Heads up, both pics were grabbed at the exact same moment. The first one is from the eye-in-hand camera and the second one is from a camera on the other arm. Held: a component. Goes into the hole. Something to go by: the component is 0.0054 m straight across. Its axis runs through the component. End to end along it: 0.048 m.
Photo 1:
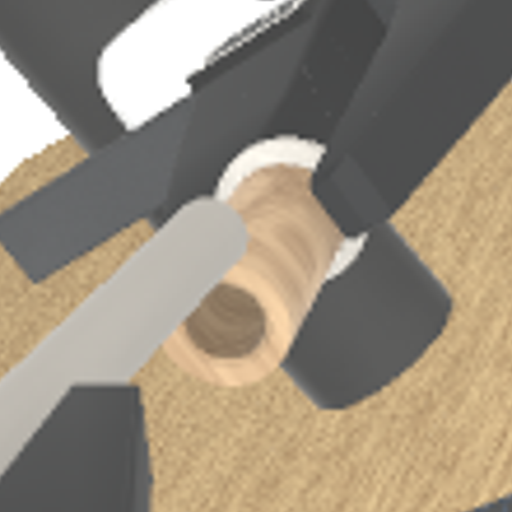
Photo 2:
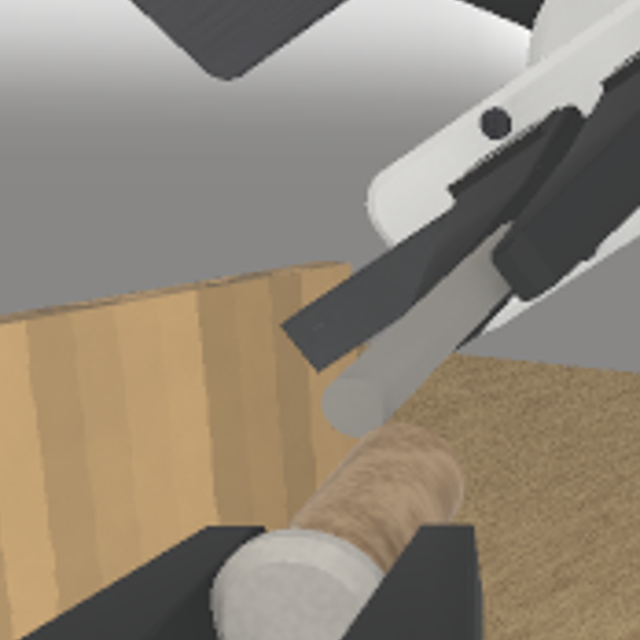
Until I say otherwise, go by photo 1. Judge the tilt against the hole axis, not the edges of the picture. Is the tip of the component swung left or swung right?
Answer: It's swung right.
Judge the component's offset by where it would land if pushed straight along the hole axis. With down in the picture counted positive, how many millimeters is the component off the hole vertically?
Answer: -7.4 mm
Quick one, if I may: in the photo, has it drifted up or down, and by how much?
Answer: Up, 7.4 mm
